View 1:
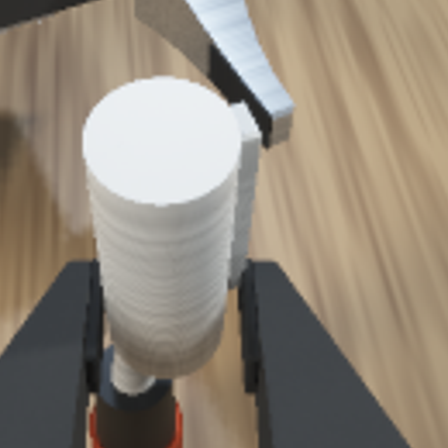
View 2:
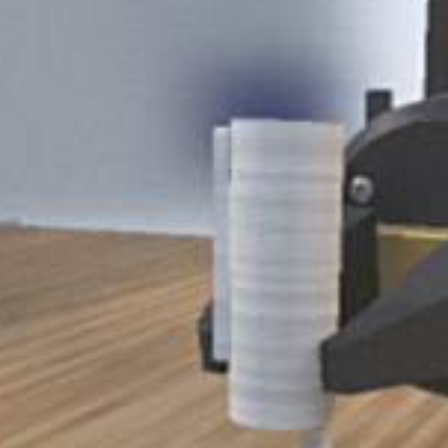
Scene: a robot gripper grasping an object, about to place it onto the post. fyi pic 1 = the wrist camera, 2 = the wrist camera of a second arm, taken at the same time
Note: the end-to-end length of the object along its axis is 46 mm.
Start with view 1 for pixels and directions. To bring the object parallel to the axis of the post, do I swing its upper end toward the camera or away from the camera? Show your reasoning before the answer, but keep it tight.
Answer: If it were straight, the object would be seen about 30° from end-on
It's seen about 25° from end-on
Its upper end leans 30 - 25 = 5° toward the camera, so its lower end points away from the camera
Answer: away
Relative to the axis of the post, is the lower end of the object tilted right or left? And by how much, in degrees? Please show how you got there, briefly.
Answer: Lower end at [166, 324]
30 mm back along its center line: [163, 216]
If it were straight, that would be at [166, 197]
The difference has a component of 3.7 px left
At about 8.17 px/mm, that's 3.7 / 8.17 = 0.5 mm
Its upper end leans asin(0.5 / 30) = 1° that way, so its lower end points right
Answer: right, 1 deg
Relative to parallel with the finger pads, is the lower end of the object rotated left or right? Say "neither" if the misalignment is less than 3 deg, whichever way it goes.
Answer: neither
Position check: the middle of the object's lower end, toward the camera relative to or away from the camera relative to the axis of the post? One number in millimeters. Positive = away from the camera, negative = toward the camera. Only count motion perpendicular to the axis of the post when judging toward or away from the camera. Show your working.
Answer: View 1: lower end at [166, 324], post at [131, 336]
View 2: lower end at [281, 417], post at [313, 424]
Let g be the gap along the axis, d the offset away from view 1's camera, and s the offset to the right in view 1
s ≈ 5.2 mm
In view 1 it looks 1.4 mm out along the axis: 0.5 g + 0.87 d - 0.03 s = 1.4
In view 2 it looks 1.4 mm out along the axis: 0.94 g - 0.29 d + 0.17 s = 1.4
Solving: g = 0.9 mm, d = 1.3 mm
Answer: 1.3
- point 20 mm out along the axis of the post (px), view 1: [127, 258]
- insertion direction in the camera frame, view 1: [-0.01, 0.71, 0.71]
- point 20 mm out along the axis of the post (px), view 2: [309, 303]
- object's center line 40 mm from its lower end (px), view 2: [286, 163]
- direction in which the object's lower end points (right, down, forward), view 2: [-0.04, 0.97, 0.25]
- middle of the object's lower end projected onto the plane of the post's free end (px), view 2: [282, 422]
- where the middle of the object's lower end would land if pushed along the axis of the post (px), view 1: [166, 327]
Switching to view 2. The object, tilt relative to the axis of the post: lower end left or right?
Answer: left
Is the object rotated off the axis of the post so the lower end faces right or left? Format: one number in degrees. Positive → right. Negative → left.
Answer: -4
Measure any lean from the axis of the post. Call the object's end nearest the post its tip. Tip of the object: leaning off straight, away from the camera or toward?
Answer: Toward
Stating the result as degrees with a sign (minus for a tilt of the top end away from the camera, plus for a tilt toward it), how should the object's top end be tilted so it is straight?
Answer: +4°
